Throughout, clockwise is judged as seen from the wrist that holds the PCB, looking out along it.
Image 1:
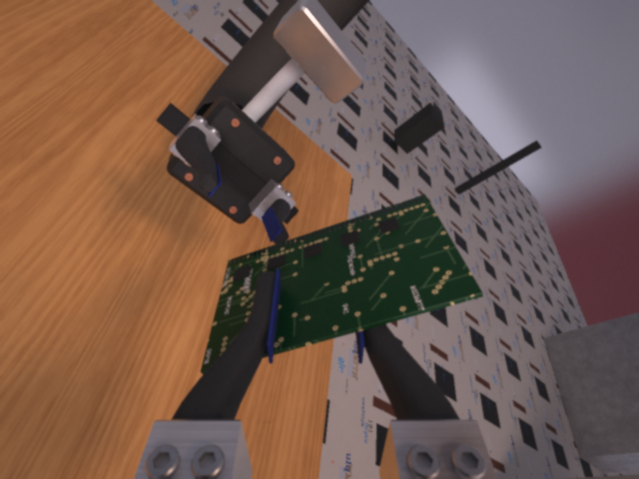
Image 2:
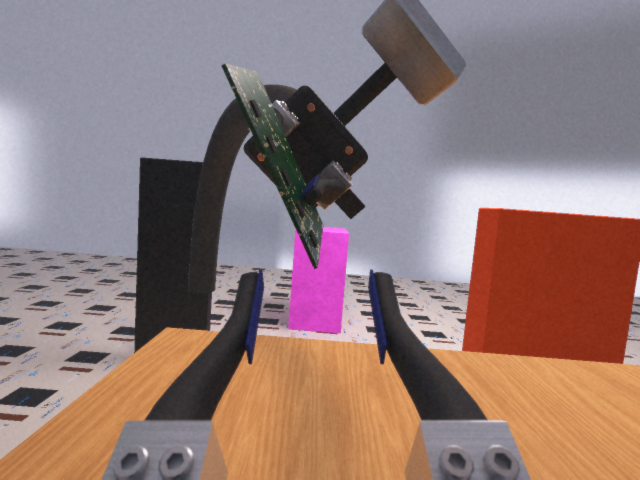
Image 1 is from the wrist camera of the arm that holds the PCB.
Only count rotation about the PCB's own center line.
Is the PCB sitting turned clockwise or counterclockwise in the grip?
counterclockwise
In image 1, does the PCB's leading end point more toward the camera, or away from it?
away
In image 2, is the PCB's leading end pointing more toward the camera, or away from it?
toward
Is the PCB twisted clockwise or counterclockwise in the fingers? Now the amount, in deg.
counterclockwise, 21 deg
